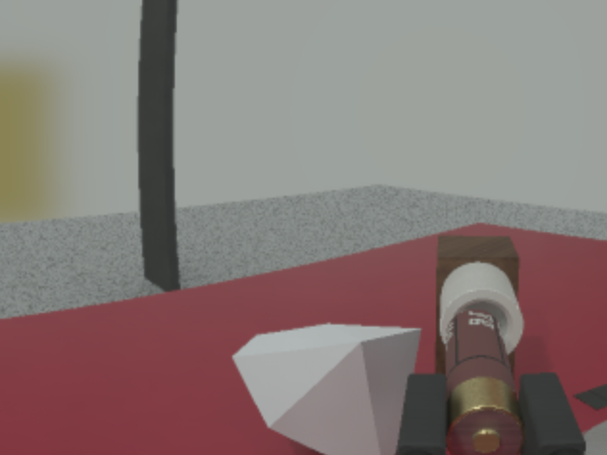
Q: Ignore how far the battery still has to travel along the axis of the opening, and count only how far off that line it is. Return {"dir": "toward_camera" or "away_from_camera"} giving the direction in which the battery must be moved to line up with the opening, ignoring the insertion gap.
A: {"dir": "away_from_camera"}

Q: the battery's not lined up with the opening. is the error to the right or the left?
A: to the left
